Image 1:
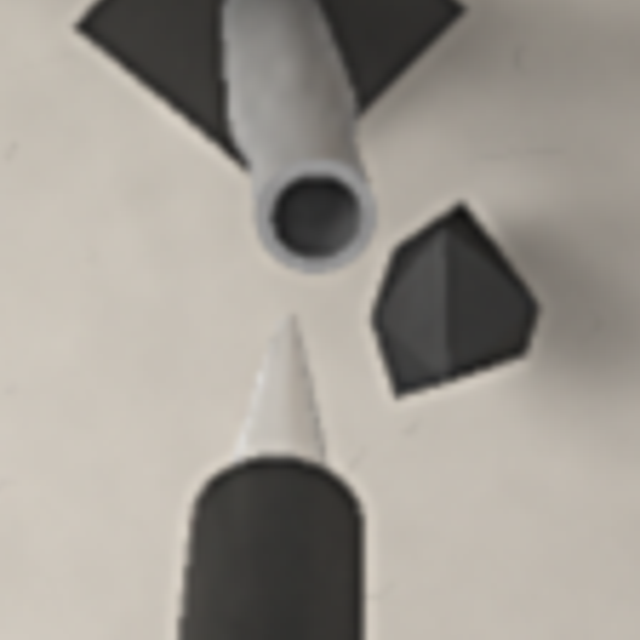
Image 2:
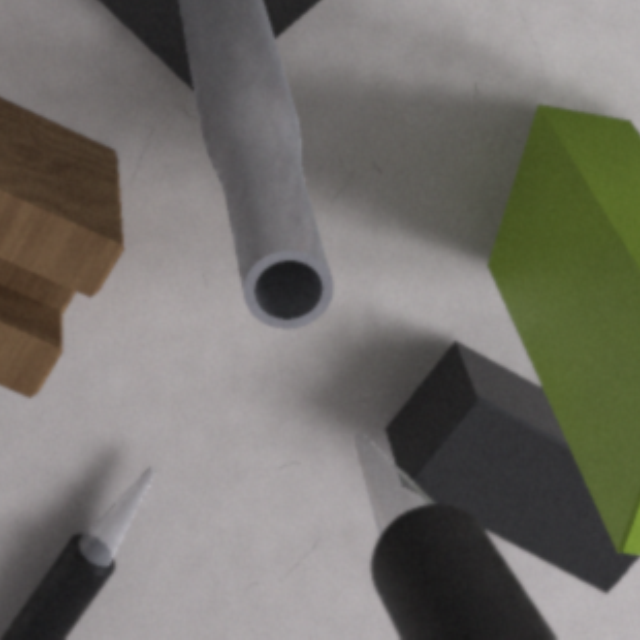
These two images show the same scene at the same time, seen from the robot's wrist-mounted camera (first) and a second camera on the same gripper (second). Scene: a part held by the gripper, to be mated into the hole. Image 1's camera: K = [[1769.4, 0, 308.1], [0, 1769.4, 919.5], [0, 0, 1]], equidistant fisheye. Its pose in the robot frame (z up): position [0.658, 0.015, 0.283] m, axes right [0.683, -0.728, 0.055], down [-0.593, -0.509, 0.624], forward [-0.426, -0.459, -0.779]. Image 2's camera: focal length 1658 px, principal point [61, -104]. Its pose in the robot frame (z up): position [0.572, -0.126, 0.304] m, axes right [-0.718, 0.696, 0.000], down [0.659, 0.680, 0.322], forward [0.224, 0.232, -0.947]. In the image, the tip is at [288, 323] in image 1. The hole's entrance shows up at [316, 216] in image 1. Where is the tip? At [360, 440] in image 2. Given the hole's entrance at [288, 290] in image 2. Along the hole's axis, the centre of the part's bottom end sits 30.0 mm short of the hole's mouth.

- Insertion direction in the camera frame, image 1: [-0.05, -0.62, 0.78]
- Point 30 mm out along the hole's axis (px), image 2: [324, 440]

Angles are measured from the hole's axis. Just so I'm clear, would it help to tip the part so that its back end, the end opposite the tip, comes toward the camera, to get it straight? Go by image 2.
No
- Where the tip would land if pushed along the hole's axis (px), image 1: [273, 219]
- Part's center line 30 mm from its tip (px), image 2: [445, 586]

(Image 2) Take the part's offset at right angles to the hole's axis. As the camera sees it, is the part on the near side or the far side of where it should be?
the far side

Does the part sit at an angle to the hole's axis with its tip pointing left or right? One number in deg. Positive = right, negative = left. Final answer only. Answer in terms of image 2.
-7.6

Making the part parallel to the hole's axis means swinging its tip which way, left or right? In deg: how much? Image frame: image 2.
Right, 7.6°
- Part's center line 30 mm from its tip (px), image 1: [275, 564]
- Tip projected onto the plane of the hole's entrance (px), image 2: [319, 290]

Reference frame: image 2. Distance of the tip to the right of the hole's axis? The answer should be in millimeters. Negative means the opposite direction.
4

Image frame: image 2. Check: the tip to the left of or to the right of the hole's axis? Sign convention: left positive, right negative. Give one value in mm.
-4
